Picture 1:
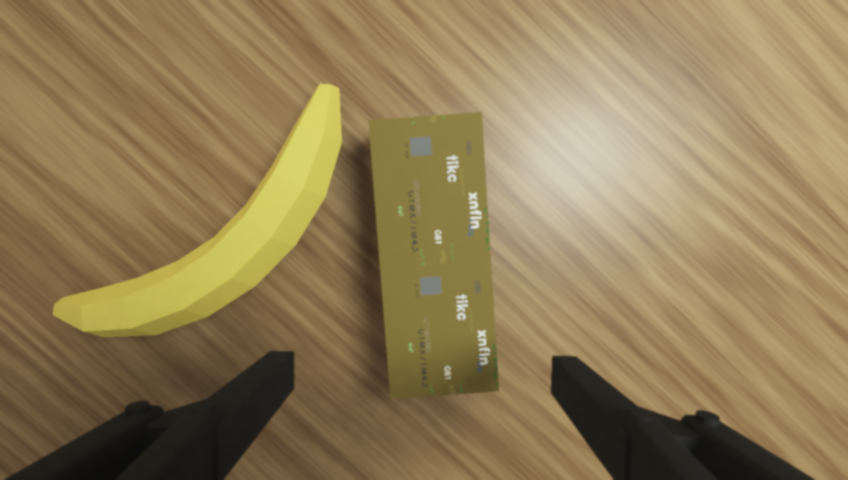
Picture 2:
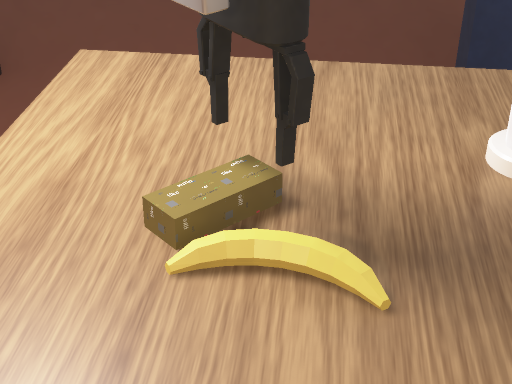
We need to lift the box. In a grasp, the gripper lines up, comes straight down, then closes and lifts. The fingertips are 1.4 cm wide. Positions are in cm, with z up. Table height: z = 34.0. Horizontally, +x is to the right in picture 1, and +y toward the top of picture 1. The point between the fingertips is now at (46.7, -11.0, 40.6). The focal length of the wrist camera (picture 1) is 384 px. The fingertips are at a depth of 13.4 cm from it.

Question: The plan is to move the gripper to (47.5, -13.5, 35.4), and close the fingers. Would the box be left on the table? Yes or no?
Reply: No

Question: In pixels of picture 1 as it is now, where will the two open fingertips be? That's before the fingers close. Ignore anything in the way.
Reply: (348, 378) and (531, 381)

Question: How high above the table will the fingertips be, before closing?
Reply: 1.4 cm

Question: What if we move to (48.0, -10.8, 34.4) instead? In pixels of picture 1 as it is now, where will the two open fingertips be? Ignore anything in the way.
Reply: (362, 319) and (538, 322)

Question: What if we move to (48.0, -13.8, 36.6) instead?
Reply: (354, 397) and (551, 401)
